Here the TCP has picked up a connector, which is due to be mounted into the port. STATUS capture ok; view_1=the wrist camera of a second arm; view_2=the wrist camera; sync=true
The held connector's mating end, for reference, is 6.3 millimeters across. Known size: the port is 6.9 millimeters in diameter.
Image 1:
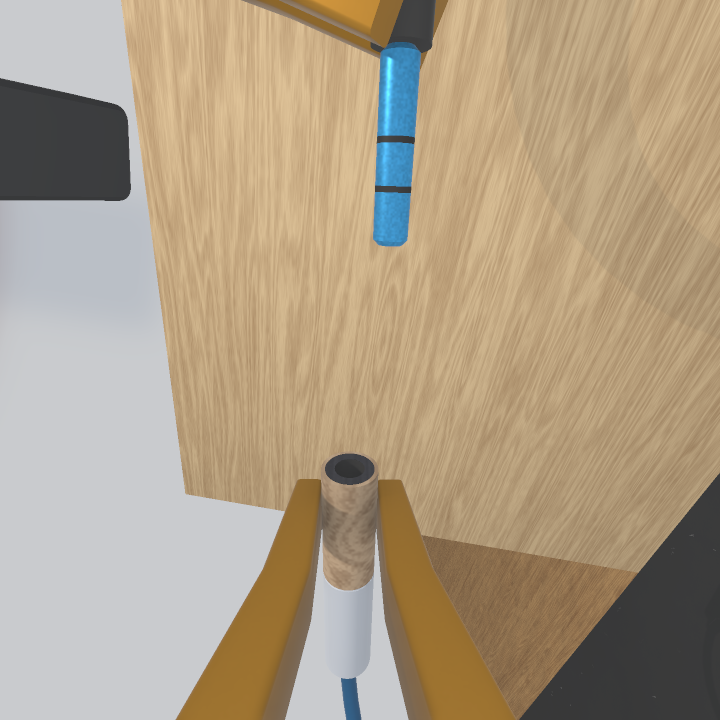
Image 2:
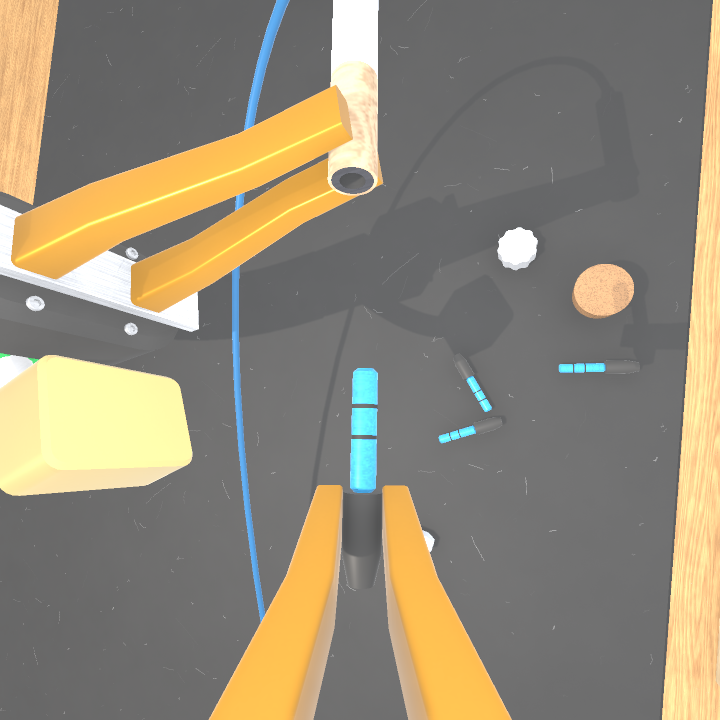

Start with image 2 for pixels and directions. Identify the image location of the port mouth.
[352, 181]
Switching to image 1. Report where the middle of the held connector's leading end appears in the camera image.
[389, 244]
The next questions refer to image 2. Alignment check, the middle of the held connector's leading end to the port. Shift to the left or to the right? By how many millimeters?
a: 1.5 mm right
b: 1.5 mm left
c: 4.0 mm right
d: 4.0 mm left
d
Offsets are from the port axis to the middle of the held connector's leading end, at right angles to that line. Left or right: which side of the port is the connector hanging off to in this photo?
right
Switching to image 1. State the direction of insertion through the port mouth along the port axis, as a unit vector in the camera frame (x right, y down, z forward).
[-0.02, 0.92, 0.38]
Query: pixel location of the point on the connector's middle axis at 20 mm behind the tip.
[396, 120]
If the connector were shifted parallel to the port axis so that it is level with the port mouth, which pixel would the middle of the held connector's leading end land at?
[379, 465]
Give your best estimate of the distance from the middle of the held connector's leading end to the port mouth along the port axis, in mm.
49.4
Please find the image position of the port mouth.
[349, 468]
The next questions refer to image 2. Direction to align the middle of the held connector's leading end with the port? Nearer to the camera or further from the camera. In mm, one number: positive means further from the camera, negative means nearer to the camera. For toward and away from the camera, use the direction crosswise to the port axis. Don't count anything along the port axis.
-5.7
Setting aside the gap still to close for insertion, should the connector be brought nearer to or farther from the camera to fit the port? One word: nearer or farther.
nearer
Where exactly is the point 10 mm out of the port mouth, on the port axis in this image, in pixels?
[351, 215]
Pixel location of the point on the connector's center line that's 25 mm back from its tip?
[363, 470]
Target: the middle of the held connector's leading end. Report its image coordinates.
[365, 369]
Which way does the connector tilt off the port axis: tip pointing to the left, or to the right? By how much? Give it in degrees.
0.6° right
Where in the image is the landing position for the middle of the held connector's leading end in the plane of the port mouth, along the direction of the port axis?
[367, 194]
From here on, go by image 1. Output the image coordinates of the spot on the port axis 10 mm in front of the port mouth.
[350, 430]
